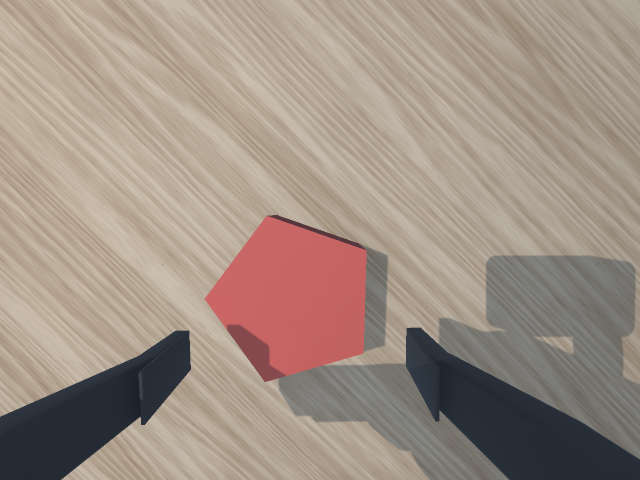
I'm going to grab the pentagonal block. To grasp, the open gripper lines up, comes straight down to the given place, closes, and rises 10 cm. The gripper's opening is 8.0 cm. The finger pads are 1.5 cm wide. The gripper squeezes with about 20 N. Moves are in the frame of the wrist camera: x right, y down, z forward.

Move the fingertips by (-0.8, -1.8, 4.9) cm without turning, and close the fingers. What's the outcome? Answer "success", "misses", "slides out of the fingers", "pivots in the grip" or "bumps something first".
success
